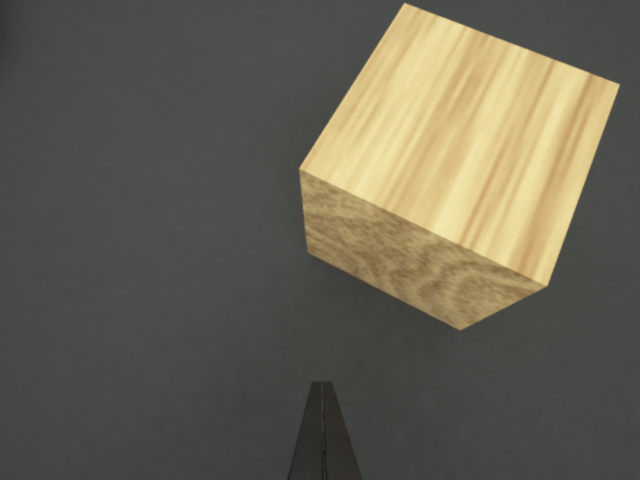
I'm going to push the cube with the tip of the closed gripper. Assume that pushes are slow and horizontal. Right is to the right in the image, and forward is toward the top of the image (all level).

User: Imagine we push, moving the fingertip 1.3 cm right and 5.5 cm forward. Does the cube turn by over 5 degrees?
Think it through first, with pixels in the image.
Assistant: The push goes from (322, 394) to (365, 193).
In the image, it goes mostly up.
The center of mass is at (435, 183).
The push's line passes left of the center of mass.
Pushing up, left of the center of mass, turns it clockwise.
Answer: Yes

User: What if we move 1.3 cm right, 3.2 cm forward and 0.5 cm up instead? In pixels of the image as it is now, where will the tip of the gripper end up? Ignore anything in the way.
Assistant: (372, 263)

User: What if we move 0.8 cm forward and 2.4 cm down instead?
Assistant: (322, 366)

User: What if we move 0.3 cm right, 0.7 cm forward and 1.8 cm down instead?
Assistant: (333, 368)
